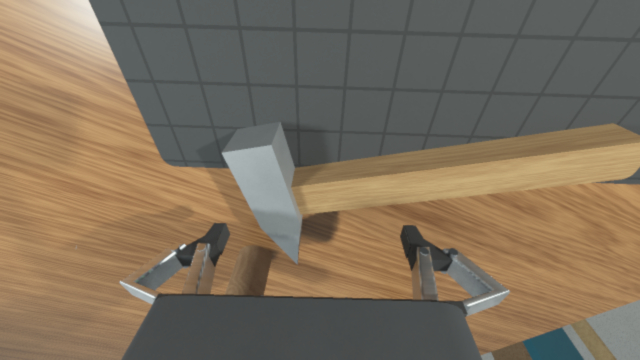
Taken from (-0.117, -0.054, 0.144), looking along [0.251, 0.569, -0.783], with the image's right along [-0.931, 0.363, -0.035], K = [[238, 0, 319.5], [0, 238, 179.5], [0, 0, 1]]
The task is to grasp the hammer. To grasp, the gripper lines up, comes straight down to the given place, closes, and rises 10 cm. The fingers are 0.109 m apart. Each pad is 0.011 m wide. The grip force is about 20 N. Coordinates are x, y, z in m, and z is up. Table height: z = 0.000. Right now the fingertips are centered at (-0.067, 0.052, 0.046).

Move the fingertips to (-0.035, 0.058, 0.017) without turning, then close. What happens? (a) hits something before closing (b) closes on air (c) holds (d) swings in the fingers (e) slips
c
